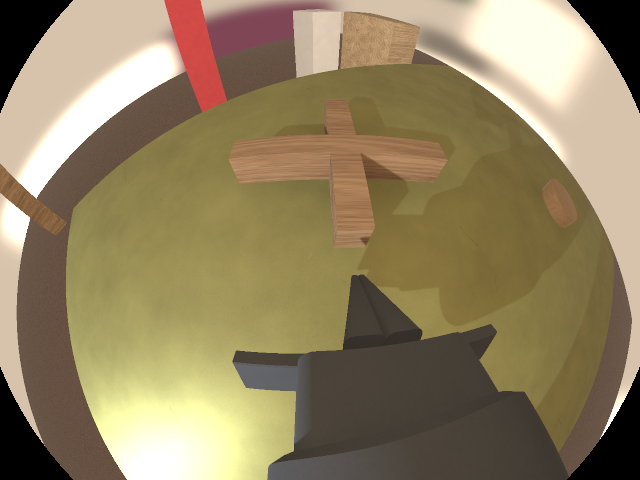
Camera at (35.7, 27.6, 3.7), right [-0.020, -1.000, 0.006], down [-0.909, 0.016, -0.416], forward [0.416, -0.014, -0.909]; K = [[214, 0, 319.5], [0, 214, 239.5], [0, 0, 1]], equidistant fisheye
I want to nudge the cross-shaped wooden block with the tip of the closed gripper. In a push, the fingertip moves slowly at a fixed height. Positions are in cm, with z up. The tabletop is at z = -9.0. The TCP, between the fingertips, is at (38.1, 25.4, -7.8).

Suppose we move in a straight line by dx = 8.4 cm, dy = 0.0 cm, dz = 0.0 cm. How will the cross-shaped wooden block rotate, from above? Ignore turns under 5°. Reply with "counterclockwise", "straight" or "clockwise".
straight

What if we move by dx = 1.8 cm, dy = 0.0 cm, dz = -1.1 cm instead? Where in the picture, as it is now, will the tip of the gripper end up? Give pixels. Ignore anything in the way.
(351, 261)

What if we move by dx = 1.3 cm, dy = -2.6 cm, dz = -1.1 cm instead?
(391, 267)
